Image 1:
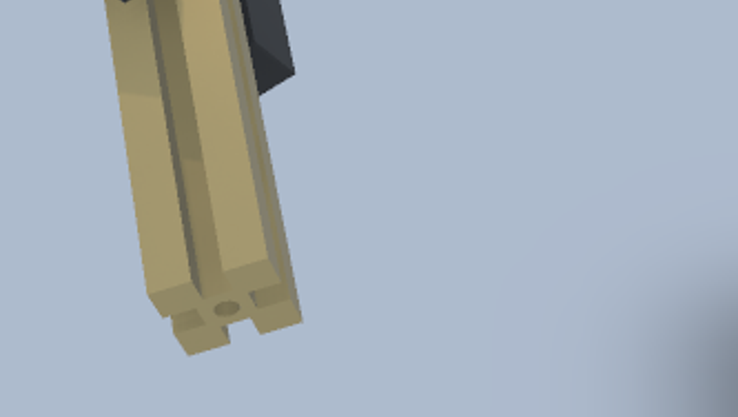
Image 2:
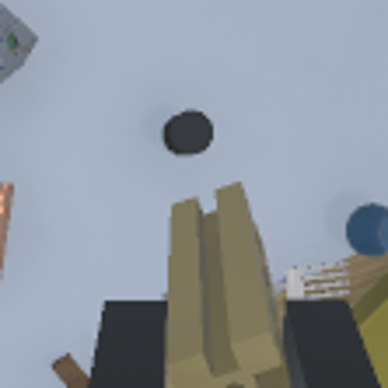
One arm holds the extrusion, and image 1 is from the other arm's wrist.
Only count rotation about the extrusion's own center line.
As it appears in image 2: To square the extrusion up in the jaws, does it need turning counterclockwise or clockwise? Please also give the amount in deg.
Clockwise, 20 deg
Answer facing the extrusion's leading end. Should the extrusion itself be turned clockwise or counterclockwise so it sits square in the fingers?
Counterclockwise
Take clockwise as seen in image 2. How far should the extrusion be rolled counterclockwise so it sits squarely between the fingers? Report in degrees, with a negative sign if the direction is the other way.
-20
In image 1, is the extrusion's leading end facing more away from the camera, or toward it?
Toward
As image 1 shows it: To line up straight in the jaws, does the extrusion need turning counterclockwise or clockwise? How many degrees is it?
Counterclockwise, 20 deg
